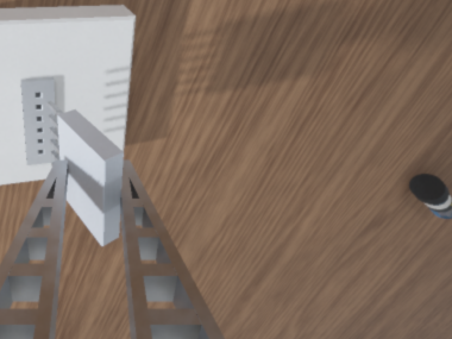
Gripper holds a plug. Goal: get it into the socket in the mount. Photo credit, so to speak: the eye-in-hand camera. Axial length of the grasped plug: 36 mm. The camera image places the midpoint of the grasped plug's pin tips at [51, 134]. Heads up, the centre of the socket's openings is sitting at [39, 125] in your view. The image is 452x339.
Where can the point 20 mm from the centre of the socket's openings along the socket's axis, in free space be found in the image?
[44, 159]

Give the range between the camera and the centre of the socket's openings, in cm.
13.1 cm

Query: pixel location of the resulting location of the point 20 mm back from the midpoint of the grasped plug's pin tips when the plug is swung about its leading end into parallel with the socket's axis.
[58, 174]

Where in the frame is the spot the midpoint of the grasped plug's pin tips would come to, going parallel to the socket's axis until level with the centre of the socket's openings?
[48, 118]

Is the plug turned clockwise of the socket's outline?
No.

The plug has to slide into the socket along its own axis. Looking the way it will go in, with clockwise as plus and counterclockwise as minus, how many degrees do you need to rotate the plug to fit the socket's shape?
+2°

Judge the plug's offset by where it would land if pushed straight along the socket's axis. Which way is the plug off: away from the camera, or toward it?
toward

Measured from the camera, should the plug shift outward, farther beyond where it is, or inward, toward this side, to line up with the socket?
Outward

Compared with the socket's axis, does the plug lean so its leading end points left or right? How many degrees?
20 deg left

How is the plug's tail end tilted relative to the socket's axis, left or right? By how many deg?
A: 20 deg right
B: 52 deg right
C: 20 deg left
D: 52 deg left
A

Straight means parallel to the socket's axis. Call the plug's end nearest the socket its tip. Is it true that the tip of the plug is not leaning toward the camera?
No

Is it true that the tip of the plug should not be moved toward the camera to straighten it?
Yes

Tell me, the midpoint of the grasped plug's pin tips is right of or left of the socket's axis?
right
